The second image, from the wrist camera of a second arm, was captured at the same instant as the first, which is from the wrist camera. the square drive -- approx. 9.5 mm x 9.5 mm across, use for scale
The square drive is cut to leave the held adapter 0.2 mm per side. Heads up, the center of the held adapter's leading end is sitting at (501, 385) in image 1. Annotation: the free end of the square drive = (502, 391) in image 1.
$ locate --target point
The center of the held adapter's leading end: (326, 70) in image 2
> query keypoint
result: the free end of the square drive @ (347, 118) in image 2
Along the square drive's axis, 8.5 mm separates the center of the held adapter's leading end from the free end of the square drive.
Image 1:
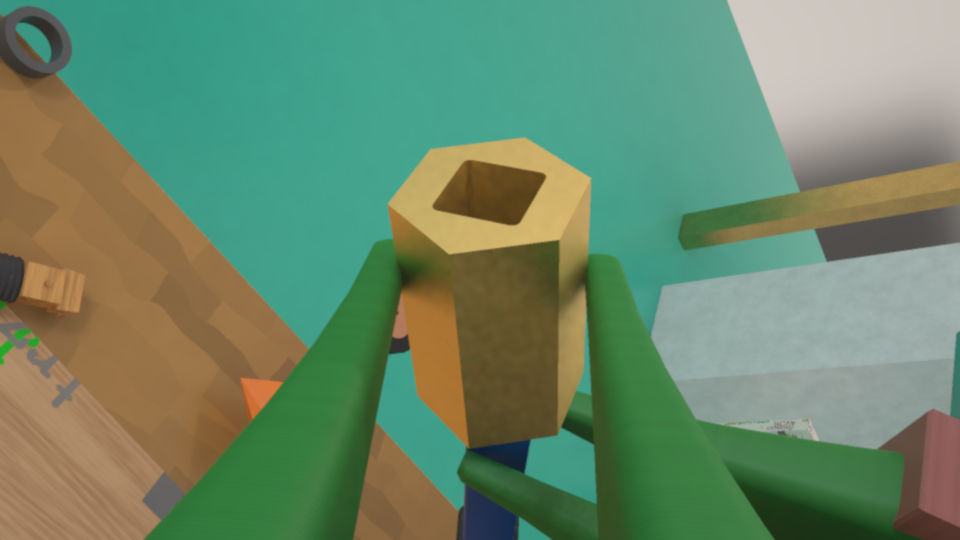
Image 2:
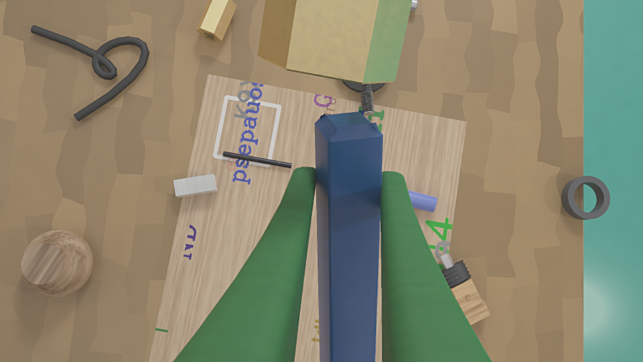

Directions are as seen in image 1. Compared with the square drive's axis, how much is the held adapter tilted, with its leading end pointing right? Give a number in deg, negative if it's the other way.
6
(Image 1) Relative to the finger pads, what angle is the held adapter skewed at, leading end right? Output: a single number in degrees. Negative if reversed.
5
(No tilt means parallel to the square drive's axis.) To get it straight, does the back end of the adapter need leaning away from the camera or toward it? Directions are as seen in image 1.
Toward the camera
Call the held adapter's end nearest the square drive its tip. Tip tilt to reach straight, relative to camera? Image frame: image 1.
13° away from the camera.
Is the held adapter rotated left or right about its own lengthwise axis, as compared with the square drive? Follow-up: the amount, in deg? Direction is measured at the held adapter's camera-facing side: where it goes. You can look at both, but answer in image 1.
left, 18°
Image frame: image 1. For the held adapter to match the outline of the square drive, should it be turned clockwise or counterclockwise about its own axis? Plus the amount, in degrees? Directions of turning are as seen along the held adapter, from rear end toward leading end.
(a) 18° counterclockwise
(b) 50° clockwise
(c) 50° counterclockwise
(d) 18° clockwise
a
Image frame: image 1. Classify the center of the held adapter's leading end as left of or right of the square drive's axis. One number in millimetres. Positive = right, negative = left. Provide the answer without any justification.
0
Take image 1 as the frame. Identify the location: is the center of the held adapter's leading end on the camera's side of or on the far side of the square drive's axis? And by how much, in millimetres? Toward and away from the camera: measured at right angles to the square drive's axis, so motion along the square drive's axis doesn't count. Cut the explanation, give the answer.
camera's side, 4 mm
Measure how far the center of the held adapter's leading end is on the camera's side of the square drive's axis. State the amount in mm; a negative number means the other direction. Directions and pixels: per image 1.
4
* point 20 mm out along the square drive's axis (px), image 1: (509, 315)
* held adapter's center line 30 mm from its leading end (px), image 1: (490, 203)
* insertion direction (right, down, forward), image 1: [-0.03, 0.58, 0.81]
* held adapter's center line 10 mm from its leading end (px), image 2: (337, 5)
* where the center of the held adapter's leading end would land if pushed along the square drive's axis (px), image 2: (326, 120)
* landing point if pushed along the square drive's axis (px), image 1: (498, 413)
